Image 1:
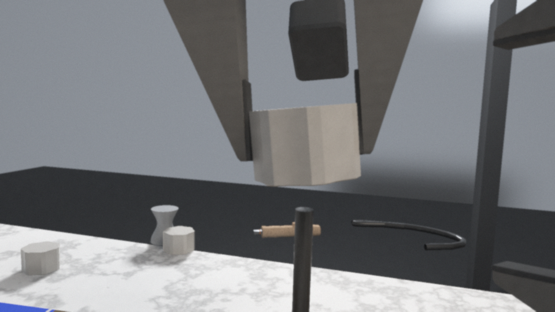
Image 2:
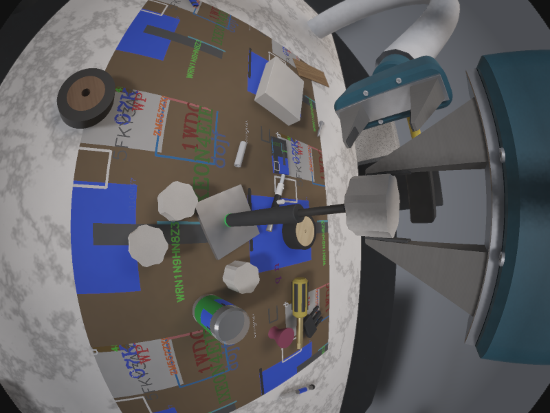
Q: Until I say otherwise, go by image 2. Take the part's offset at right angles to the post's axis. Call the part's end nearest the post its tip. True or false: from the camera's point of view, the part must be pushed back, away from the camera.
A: True
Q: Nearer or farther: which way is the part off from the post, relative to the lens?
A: Nearer
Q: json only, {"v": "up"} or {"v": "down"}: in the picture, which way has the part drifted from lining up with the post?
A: {"v": "up"}
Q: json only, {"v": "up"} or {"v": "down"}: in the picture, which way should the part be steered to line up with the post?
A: {"v": "down"}
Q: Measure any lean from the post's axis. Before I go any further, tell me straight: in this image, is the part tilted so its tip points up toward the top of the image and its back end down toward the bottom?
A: Yes
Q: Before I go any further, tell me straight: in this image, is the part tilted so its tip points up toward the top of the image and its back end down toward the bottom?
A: Yes
